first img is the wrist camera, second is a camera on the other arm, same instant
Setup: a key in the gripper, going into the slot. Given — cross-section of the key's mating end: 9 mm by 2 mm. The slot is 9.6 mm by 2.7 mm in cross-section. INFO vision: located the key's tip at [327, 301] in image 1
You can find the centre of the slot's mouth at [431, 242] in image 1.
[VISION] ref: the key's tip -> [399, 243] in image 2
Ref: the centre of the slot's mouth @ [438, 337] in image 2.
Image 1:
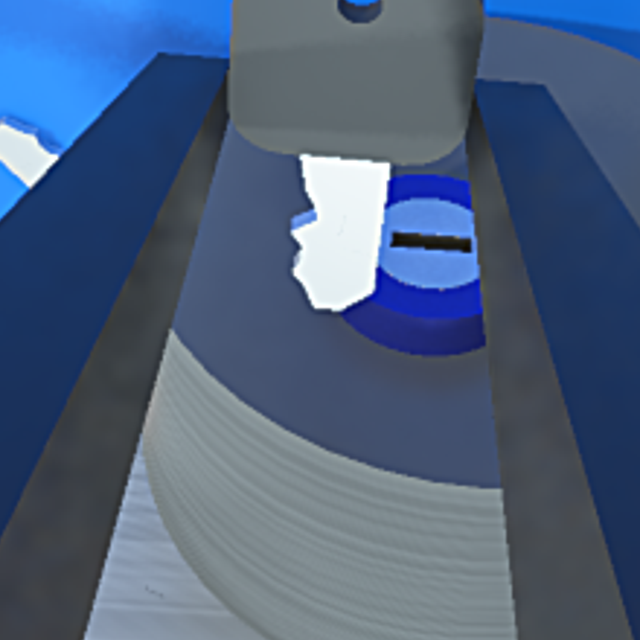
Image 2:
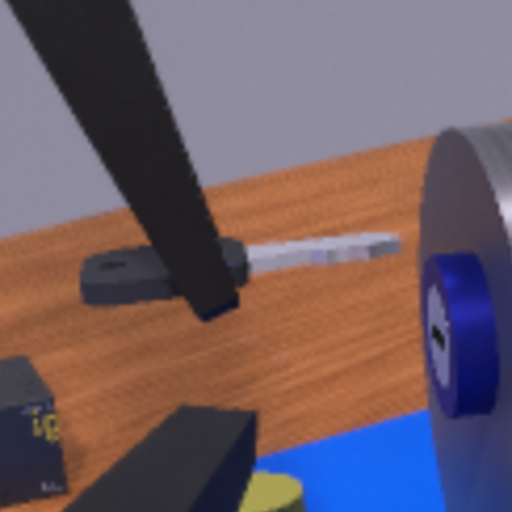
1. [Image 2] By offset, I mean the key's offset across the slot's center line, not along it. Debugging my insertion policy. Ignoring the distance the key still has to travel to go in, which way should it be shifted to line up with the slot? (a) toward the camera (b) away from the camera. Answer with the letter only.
b

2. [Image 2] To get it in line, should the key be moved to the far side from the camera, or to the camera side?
To the far side from the camera, 15.2 mm.

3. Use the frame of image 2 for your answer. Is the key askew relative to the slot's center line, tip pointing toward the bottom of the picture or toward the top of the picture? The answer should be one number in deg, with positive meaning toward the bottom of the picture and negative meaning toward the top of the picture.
0

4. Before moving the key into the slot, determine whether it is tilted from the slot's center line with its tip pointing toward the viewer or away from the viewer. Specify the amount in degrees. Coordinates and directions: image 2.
toward, 1°
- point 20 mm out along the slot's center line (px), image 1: [449, 109]
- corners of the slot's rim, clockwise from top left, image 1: [391, 231], [471, 237], [472, 253], [390, 247]
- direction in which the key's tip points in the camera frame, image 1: [-0.11, 0.81, 0.58]
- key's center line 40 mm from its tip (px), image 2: [106, 277]
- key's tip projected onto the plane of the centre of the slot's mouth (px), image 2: [447, 238]
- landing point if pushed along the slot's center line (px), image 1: [324, 345]
